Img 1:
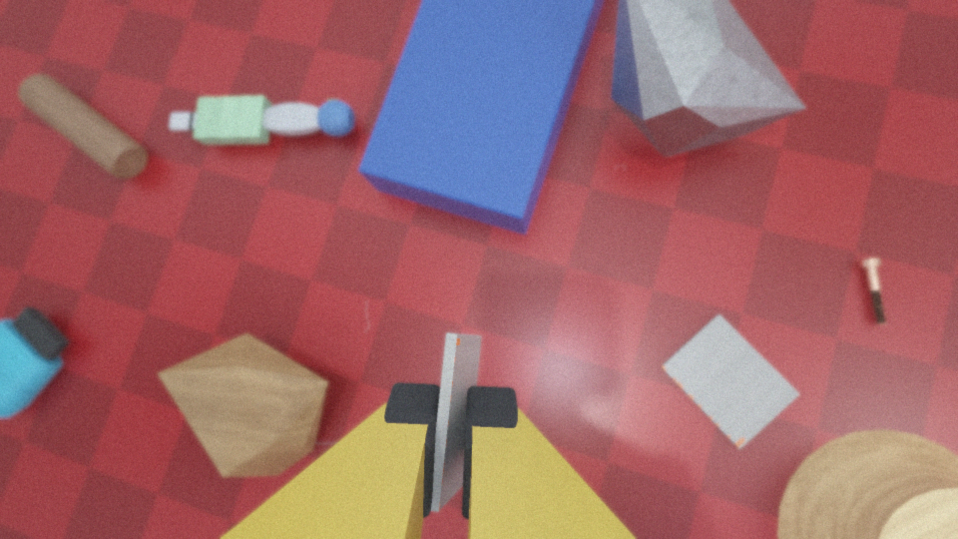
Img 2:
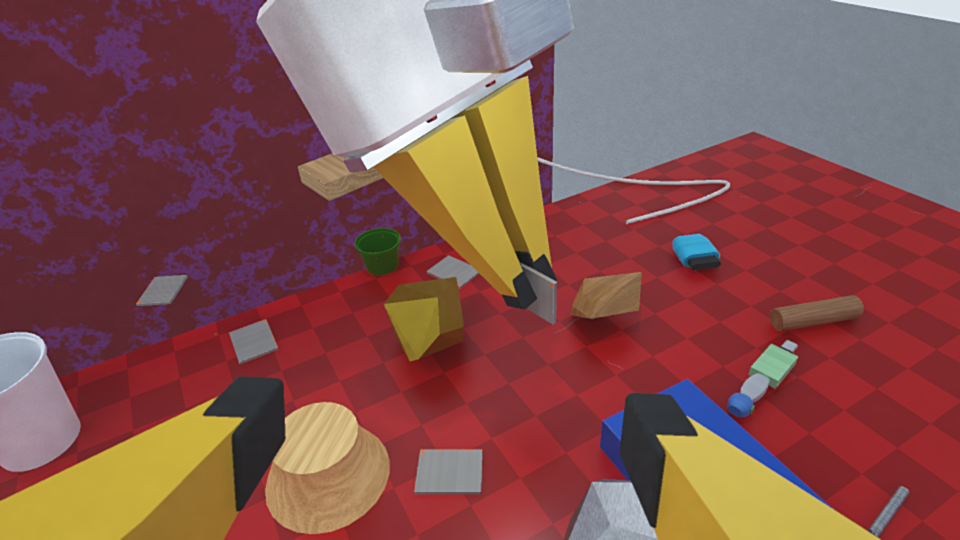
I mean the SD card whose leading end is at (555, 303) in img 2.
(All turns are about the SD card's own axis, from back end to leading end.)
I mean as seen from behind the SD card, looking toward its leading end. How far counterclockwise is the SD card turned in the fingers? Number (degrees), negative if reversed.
12
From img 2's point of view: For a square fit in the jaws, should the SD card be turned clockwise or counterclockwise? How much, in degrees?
Counterclockwise, 12°
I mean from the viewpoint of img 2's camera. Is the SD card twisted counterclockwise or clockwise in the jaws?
Clockwise
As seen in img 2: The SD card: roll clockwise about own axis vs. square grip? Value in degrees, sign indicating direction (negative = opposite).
12
